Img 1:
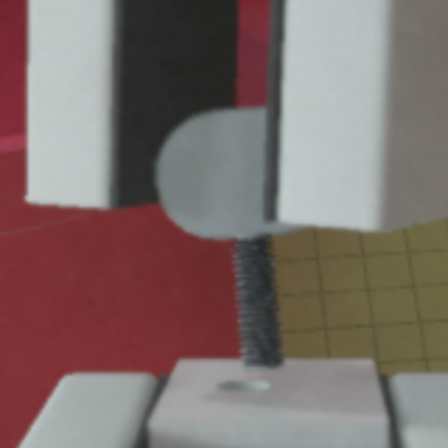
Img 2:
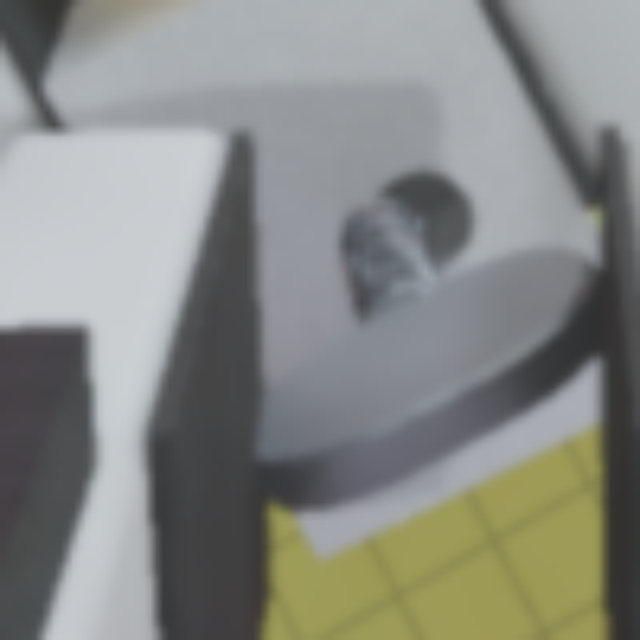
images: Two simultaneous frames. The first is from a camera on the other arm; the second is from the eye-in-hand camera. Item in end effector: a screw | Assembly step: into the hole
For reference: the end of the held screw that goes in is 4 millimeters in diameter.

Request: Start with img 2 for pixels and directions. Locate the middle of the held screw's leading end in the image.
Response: (380, 239)
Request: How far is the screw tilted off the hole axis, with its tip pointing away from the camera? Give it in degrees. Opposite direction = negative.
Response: -1
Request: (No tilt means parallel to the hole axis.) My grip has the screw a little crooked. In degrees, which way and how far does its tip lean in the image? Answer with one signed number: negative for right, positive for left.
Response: 5°
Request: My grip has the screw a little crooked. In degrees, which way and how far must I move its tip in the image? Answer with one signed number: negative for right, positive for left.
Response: -5°
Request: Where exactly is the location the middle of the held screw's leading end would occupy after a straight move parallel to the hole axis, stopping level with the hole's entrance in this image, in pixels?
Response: (379, 228)
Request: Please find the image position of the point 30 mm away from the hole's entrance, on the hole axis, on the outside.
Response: (443, 471)
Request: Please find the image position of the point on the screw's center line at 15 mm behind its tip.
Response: (419, 356)
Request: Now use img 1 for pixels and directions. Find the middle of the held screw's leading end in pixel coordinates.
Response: (263, 367)
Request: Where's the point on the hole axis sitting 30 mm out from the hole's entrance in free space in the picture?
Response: (240, 42)
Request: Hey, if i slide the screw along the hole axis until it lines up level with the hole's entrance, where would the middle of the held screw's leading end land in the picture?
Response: (263, 387)
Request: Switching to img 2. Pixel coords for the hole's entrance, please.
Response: (422, 221)
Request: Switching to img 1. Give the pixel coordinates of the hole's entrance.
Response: (242, 385)
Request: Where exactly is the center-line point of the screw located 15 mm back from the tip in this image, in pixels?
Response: (249, 196)
